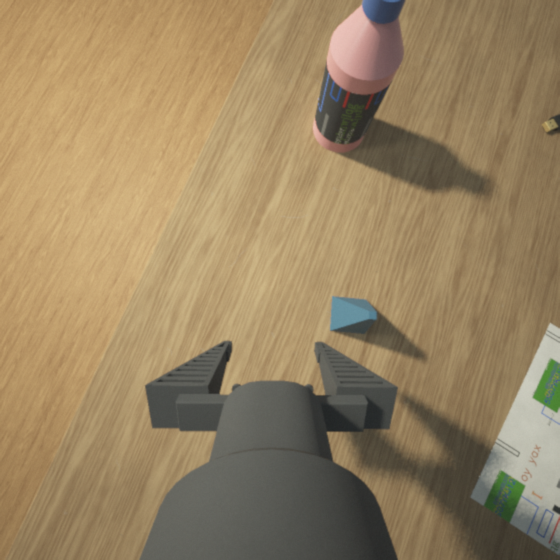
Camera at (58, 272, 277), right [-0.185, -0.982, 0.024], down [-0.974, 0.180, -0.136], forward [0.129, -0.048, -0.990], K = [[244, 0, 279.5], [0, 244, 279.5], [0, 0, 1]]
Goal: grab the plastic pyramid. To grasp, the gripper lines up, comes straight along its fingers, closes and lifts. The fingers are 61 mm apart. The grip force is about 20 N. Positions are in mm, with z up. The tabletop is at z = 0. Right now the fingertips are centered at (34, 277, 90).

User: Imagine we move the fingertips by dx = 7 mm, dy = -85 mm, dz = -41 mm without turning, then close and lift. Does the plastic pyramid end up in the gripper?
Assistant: Yes.

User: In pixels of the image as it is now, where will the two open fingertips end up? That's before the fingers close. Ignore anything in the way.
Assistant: (329, 314) and (394, 315)
